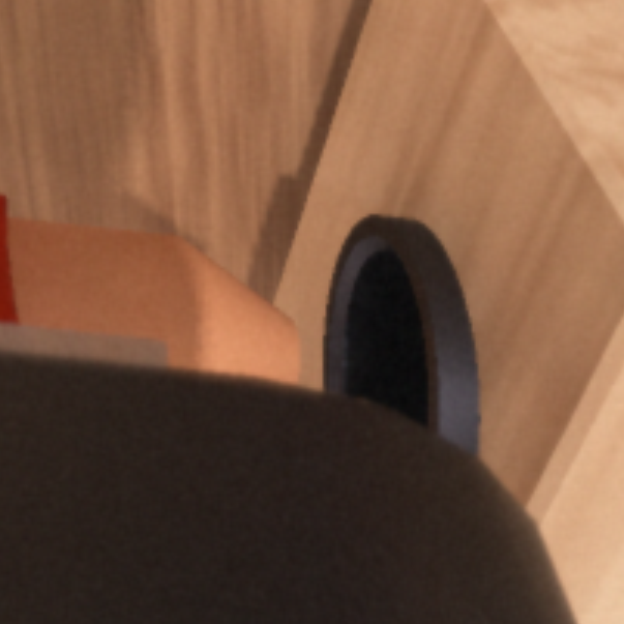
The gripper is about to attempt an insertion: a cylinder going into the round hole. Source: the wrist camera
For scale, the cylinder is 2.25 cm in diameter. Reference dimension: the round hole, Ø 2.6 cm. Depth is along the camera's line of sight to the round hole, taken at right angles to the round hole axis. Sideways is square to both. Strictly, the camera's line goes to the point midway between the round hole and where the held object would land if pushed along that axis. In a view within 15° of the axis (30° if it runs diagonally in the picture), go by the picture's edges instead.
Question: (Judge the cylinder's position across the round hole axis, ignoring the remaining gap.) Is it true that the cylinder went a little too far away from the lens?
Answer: Yes
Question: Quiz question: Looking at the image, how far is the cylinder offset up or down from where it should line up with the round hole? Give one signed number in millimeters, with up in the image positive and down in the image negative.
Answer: +1.1 mm
